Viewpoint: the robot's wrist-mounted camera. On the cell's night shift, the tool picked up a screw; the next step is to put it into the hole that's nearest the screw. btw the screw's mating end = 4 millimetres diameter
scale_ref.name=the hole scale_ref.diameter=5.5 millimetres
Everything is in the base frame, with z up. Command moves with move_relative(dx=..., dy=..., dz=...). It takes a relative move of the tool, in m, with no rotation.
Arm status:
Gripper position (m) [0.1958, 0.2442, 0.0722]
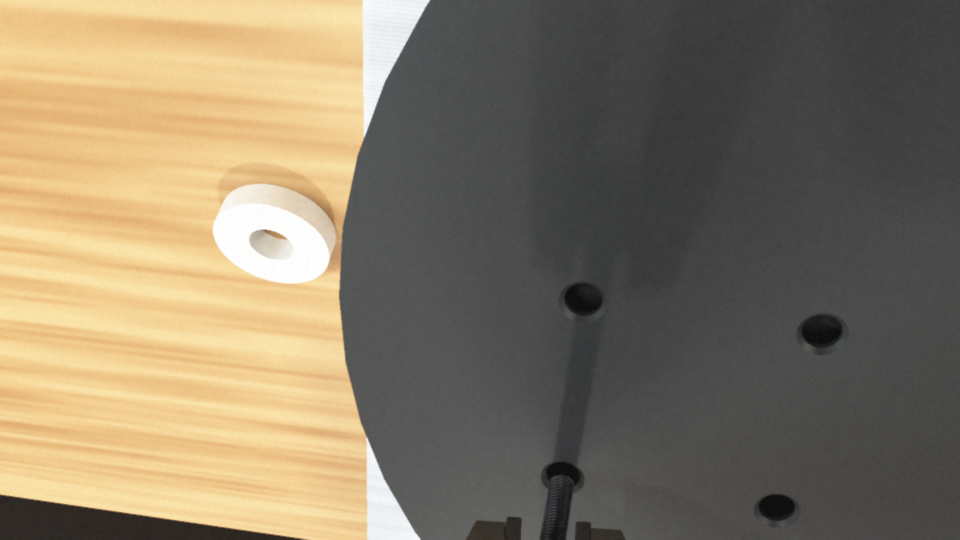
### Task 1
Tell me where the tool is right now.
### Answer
[0.1958, 0.2442, 0.0722]
